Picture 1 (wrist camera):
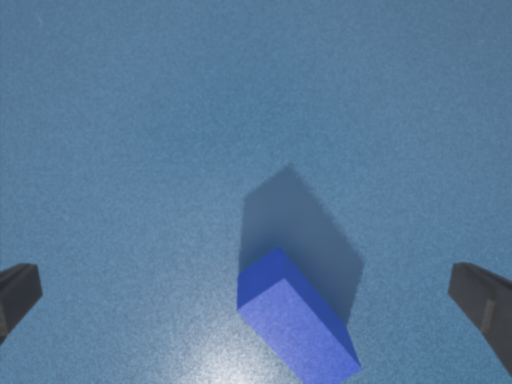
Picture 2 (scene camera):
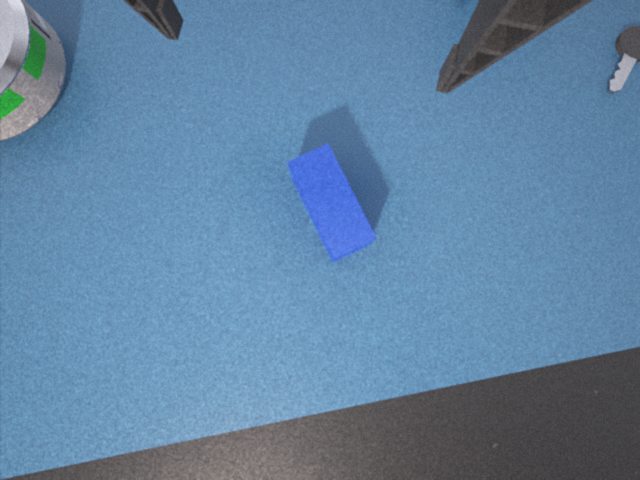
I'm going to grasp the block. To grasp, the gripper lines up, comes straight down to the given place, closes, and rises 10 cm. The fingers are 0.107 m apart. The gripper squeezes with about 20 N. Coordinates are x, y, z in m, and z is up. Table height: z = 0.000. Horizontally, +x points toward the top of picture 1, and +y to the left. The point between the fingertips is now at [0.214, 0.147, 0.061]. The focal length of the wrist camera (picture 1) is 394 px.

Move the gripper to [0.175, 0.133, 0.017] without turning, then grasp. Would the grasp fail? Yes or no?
No

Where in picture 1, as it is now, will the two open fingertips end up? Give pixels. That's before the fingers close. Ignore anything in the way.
[150, 308] and [417, 306]

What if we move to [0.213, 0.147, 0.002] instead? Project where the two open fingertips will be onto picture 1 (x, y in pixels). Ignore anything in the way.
[114, 204] and [379, 204]

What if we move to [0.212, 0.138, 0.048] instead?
[96, 261] and [458, 260]
